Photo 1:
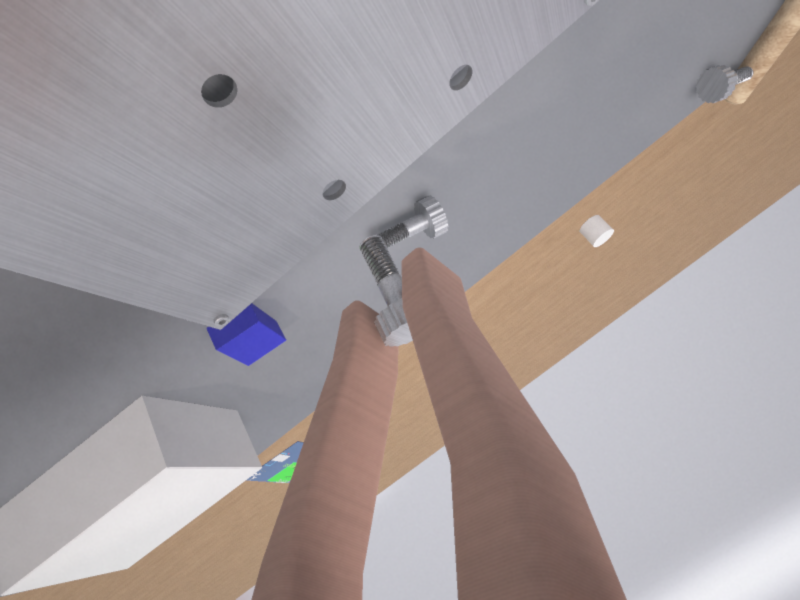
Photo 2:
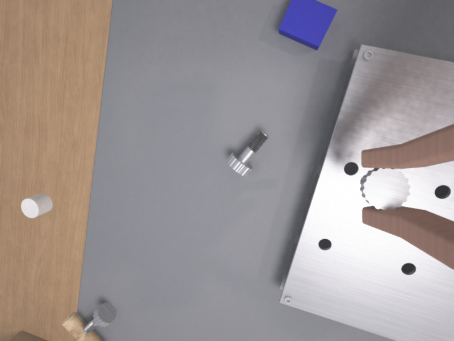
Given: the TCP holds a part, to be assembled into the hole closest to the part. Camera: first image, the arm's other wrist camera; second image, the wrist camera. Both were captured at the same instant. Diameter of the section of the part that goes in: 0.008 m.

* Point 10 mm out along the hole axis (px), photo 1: (347, 209)
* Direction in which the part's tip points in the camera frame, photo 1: [-0.42, -0.83, 0.36]
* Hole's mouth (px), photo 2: (351, 168)
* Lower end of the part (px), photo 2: (367, 181)
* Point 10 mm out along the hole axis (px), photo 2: (354, 172)
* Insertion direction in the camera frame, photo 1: [-0.51, -0.74, 0.44]
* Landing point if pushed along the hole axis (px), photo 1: (330, 185)
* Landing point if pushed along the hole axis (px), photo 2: (355, 170)

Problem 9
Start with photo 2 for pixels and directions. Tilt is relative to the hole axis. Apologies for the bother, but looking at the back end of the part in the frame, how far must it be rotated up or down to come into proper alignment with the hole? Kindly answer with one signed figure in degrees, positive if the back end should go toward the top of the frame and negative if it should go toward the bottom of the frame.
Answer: -9°

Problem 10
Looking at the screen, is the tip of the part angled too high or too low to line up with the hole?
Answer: Too low
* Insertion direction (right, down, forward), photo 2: [0.20, -0.22, 0.96]
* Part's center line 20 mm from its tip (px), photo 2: (378, 185)
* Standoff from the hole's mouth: 27.8 mm

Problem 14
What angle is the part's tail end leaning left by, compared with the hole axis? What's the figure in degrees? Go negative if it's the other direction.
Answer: 1
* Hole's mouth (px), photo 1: (334, 190)
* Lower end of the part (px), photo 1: (370, 242)
